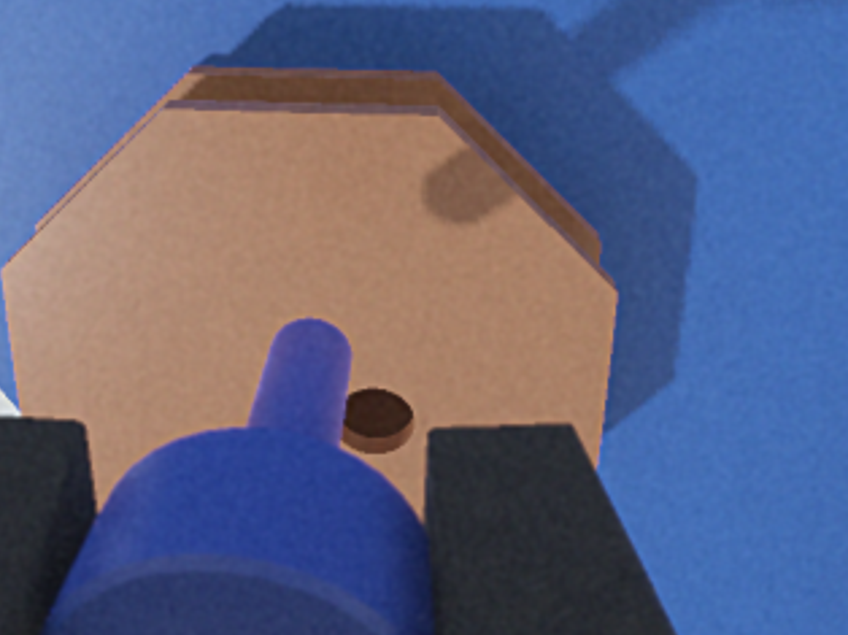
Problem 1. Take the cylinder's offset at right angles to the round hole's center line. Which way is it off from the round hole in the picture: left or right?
Left
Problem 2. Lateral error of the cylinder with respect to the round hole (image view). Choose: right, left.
Left
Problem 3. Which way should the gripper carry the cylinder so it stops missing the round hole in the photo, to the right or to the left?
It should carry it to the right.
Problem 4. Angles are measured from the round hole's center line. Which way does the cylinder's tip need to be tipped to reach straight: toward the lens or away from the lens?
Toward the lens, by 6°.
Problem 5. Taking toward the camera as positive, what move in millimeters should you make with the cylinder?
-15.2 mm
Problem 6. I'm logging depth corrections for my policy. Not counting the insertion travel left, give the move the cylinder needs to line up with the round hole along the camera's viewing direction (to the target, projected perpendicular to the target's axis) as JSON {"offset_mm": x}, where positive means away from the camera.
{"offset_mm": 15.2}
